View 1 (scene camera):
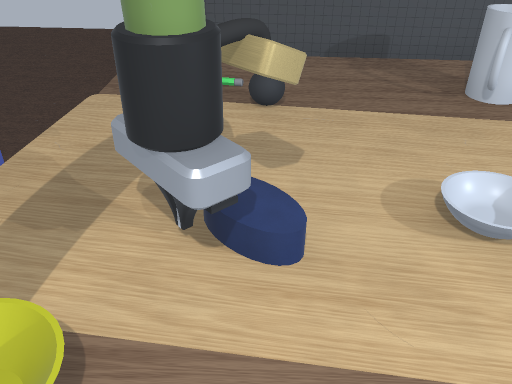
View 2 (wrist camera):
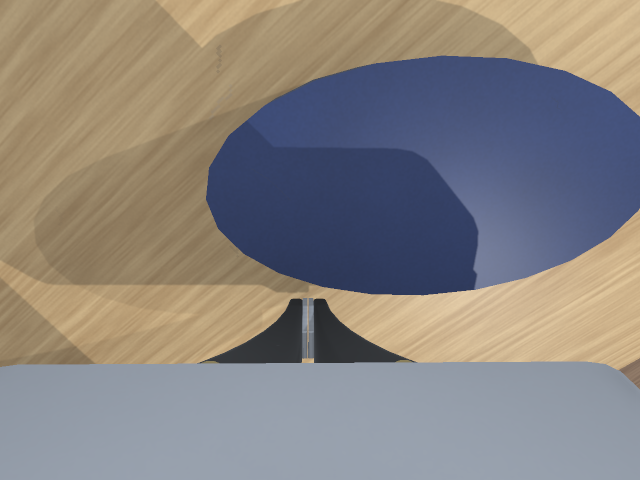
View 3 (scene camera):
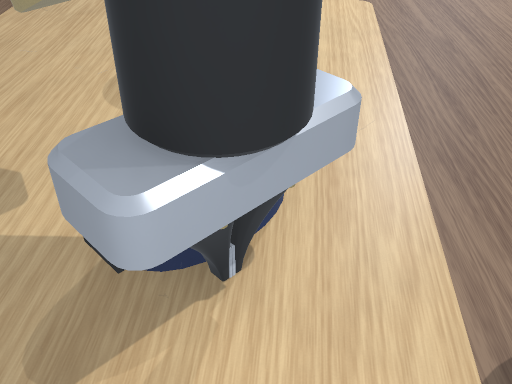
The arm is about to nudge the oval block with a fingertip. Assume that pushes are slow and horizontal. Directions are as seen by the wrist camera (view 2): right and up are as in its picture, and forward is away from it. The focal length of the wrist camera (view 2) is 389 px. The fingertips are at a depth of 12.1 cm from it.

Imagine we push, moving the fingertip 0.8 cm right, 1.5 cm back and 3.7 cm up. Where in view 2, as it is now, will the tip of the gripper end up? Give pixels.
[336, 182]

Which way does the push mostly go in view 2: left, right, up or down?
up

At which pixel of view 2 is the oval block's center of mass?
[415, 174]

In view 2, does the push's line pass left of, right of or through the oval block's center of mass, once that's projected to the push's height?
Left of it

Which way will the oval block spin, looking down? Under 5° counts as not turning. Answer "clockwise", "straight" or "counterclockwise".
clockwise

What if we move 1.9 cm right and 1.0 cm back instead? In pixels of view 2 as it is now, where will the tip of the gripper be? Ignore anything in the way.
[373, 316]
